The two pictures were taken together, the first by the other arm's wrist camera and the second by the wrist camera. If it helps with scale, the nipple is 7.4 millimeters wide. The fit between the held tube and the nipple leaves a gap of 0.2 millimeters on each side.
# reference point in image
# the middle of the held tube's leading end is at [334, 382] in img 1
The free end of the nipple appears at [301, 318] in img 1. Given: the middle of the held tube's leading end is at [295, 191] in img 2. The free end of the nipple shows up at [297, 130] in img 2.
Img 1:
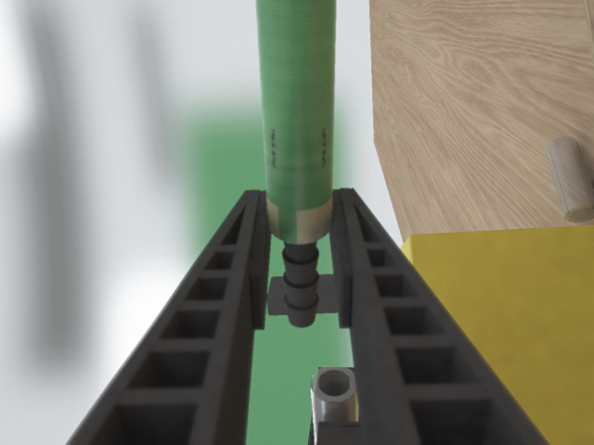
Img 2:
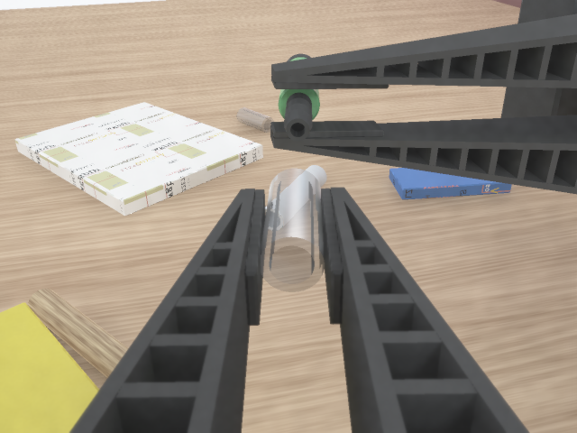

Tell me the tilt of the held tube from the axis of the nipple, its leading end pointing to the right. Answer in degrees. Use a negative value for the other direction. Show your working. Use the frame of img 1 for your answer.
Leading end at [334, 382]
10 mm back along its center line: [335, 409]
If it were straight, that would be at [333, 409]
The difference has a component of 1.8 px to the right
At about 4.08 px/mm, that's 1.8 / 4.08 = 0.4 mm
Its back end leans asin(0.4 / 10) = 2° that way, so its leading end points to the left
Answer: -2
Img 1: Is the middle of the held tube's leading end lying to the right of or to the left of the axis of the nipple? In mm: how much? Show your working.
Leading end at [334, 382], nipple at [301, 318]
Gap along the axis ≈ 21.5 mm
Pushed straight on, it lands at [336, 317]
Its miss has a component of 34.5 px to the right
Scale that way ≈ 4.69 px/mm
Offset = 34.5 / 4.69 = 7.4 mm
Answer: Right, 7.4 mm
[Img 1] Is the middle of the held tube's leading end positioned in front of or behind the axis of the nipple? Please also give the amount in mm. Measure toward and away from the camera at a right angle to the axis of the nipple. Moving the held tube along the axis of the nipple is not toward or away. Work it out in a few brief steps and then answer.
Img 1: leading end at [334, 382], nipple at [301, 318]
Img 2: leading end at [295, 191], nipple at [297, 130]
Let g be the gap along the axis, d the offset away from img 1's camera, and s the offset to the right in img 1
s ≈ 7.4 mm
In img 1 it looks 15.1 mm out along the axis: 0.7 g - 0.71 d + 0.03 s = 15.1
In img 2 it looks 0.1 mm across the axis (right is positive): -1.0 d + 0.06 s = 0.1
Solving: g = 21.6 mm, d = 0.3 mm
Answer: Behind, 0.3 mm
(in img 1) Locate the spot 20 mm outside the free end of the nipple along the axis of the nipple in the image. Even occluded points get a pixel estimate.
[302, 379]
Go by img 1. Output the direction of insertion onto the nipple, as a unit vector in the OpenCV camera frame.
[-0.02, -0.81, -0.59]
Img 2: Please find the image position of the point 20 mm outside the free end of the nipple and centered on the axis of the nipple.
[296, 157]
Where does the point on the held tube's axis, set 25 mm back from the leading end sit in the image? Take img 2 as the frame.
[292, 251]
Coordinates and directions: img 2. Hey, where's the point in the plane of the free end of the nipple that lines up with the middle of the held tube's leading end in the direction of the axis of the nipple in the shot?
[296, 158]
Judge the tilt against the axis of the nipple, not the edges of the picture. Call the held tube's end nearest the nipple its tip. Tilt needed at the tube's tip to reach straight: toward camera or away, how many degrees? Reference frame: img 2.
Away, 3°
